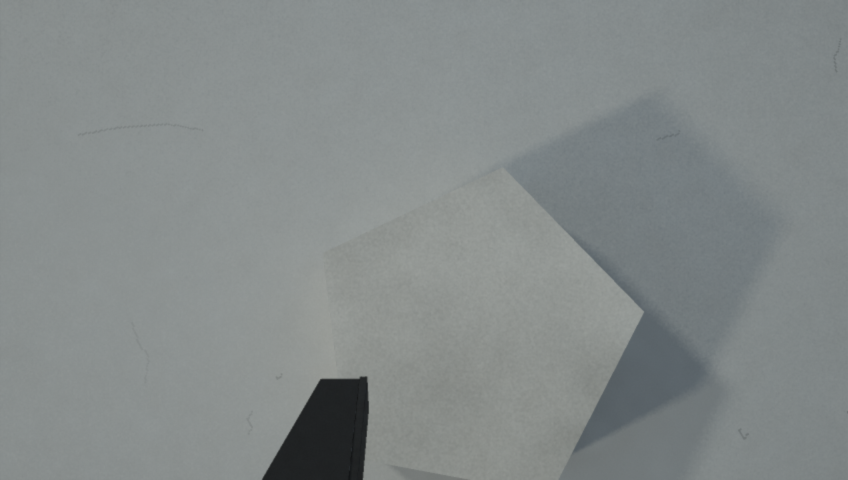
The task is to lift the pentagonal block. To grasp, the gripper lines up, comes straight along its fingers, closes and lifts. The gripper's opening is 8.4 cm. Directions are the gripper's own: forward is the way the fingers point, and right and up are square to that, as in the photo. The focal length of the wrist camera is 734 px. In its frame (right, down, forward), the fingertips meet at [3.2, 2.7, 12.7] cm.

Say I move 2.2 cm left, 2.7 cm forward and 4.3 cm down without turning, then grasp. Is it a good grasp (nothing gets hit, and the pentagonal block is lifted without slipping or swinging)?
No.

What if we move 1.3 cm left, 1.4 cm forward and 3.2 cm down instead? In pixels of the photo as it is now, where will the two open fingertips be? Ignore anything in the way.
[317, 447] and [710, 450]
